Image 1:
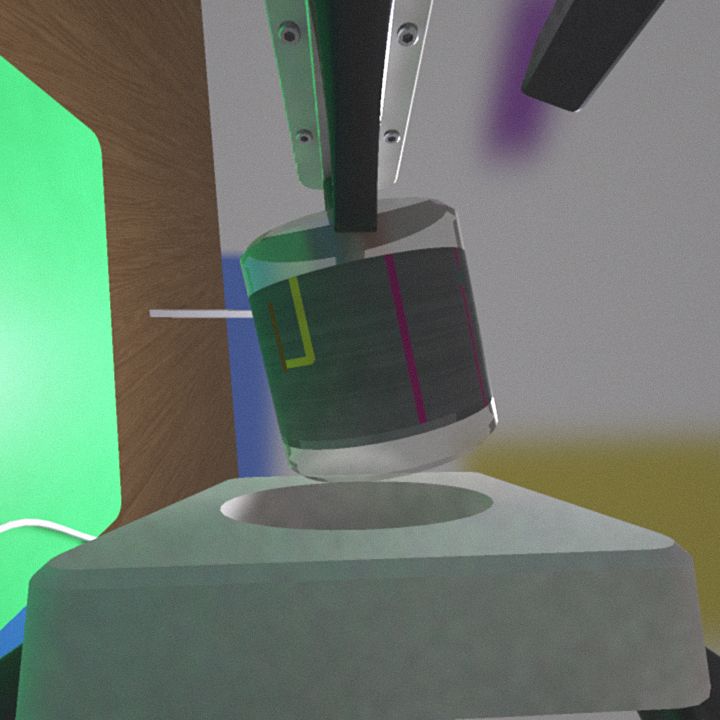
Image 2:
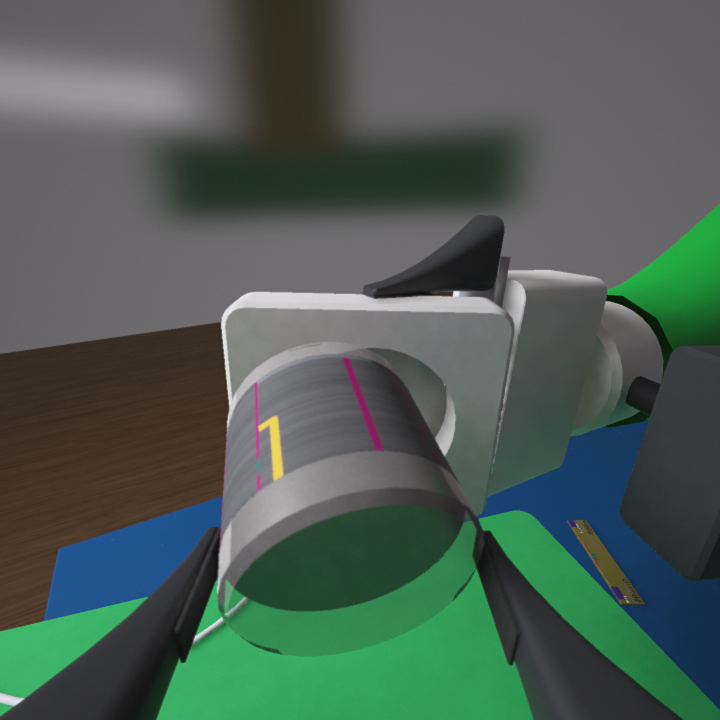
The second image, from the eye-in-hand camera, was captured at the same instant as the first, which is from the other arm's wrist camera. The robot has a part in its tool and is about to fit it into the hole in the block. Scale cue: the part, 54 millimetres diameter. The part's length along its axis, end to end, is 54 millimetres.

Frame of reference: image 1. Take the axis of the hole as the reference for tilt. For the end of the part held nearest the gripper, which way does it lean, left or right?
left

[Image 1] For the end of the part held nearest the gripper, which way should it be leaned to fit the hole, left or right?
right
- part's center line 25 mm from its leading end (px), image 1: (371, 349)

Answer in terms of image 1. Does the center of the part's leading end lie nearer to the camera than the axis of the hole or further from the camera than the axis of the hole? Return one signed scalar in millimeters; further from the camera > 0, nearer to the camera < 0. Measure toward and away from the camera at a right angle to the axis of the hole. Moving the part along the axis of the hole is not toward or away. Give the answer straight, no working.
+16.8

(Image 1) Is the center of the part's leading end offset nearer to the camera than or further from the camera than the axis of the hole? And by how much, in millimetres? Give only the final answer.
16.8 mm further
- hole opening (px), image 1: (357, 498)
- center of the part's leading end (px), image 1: (391, 442)
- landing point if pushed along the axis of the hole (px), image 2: (323, 400)
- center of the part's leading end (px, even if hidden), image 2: (321, 416)
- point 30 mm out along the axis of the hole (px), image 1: (354, 361)
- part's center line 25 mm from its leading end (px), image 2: (335, 478)
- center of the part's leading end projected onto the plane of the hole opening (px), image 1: (393, 486)
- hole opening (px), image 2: (372, 426)

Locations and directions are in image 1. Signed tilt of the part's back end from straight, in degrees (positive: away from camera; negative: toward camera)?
-14°

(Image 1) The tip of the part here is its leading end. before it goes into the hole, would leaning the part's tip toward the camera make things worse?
no
